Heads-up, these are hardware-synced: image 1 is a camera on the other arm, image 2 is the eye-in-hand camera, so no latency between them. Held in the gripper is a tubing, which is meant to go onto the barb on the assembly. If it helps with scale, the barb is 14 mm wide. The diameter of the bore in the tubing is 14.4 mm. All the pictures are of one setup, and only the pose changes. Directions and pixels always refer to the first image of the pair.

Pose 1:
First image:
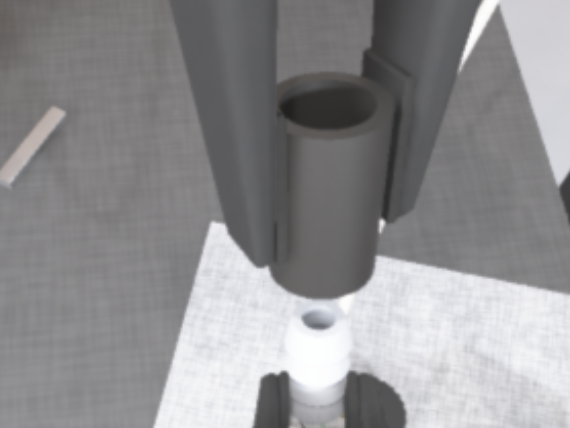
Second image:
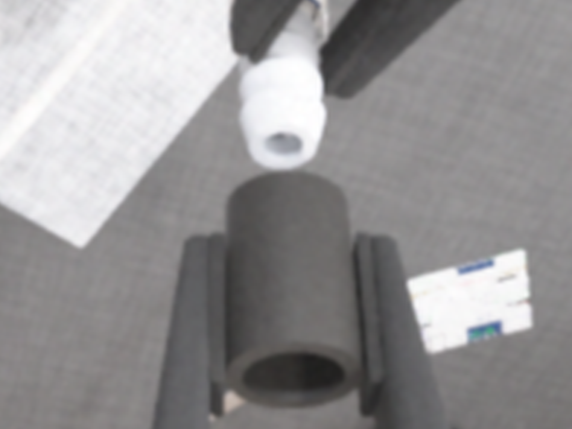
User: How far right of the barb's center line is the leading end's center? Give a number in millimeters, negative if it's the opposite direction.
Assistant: 0.0
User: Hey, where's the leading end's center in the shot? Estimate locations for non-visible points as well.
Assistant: (321, 264)
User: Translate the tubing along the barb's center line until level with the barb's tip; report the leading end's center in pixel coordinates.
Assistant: (319, 317)
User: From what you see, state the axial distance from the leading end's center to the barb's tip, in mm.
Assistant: 13.4 mm

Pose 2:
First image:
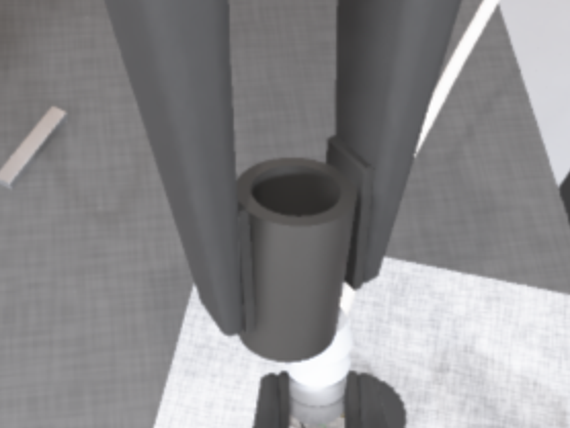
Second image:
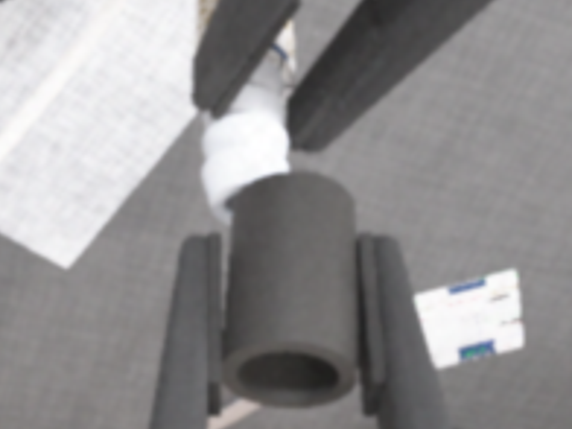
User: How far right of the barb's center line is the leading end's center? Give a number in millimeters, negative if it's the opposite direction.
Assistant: -6.4
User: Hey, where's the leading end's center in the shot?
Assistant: (286, 328)
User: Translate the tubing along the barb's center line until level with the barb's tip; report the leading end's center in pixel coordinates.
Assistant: (286, 331)
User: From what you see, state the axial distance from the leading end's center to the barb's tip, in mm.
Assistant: 1.0 mm

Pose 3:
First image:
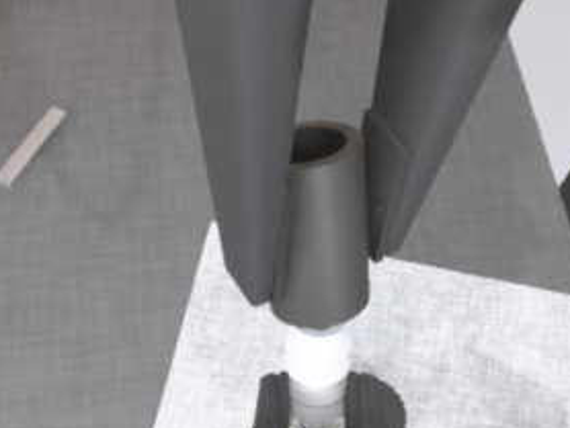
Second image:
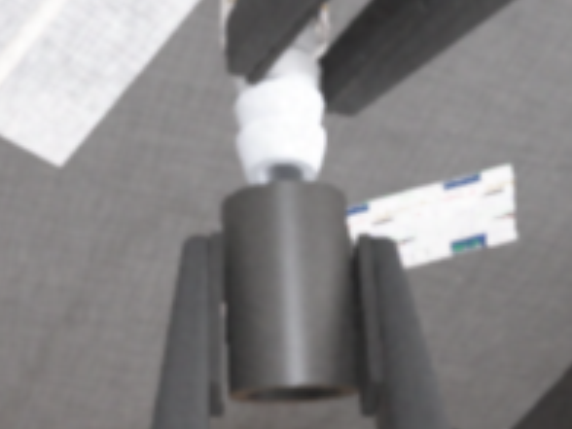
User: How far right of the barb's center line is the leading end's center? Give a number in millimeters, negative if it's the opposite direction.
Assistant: -0.1
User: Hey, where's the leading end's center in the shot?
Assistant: (319, 299)
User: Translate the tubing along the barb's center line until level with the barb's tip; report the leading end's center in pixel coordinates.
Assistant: (318, 317)
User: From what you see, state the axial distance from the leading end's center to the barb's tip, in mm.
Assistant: 4.8 mm
